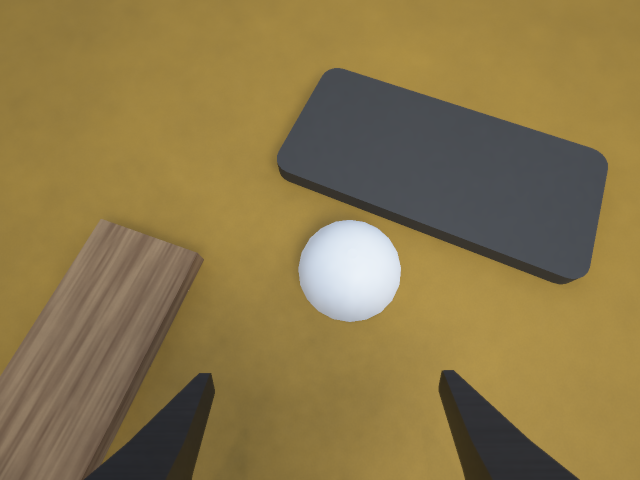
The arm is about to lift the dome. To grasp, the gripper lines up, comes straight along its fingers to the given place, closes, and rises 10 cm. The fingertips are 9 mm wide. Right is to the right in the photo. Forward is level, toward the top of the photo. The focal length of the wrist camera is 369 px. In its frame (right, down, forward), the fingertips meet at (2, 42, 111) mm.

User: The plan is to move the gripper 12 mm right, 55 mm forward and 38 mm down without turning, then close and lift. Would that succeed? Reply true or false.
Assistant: false

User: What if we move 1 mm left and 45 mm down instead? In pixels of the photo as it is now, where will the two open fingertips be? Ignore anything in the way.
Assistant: (241, 383) and (405, 381)

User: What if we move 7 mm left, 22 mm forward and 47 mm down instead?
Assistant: (234, 330) and (388, 328)

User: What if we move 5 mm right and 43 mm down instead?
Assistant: (256, 383) and (422, 381)
